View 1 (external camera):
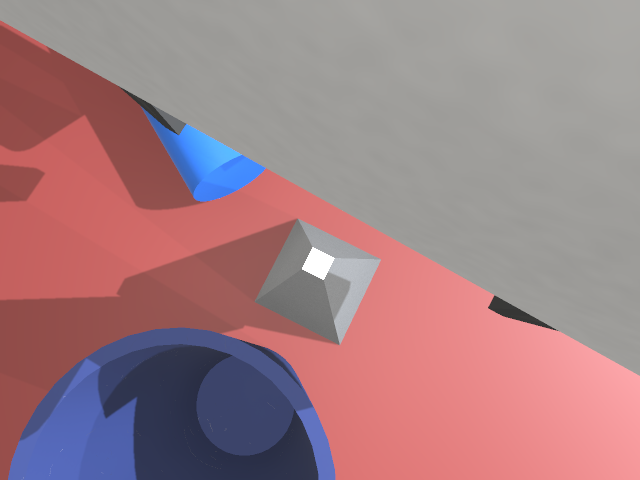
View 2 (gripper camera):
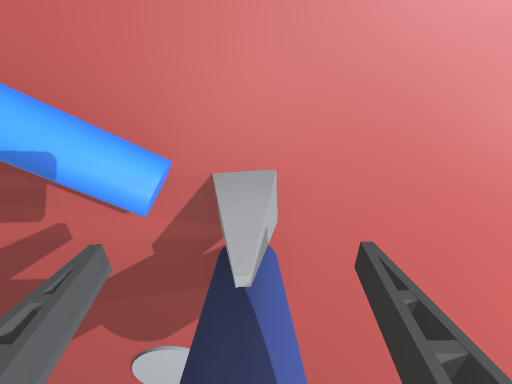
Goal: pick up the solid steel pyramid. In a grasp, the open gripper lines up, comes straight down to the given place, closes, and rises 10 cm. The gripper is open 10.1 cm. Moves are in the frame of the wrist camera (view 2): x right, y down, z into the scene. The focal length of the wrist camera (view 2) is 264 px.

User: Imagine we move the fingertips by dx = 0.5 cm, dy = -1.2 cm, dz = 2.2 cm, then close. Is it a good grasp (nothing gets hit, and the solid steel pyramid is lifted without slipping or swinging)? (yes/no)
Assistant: no

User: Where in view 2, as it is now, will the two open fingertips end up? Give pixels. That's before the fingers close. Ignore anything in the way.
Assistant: (141, 220) and (349, 218)

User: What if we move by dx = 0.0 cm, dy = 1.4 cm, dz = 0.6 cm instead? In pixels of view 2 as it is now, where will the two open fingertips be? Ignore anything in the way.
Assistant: (115, 286) and (352, 284)

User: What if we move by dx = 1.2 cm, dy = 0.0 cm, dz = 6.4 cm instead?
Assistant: (181, 232) and (337, 231)
